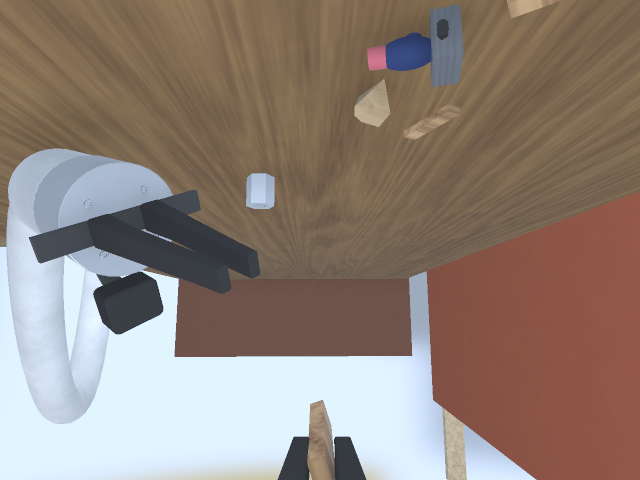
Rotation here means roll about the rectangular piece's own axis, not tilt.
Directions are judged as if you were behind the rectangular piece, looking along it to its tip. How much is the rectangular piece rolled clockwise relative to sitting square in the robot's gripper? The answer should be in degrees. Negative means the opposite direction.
-18
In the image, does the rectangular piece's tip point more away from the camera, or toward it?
away
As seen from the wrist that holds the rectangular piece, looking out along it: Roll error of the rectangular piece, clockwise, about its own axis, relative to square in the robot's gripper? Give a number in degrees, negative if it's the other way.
-18
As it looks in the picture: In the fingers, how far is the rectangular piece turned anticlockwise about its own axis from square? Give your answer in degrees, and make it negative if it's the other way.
18
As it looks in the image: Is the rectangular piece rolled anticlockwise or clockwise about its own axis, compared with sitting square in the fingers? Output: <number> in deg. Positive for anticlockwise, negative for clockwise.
18
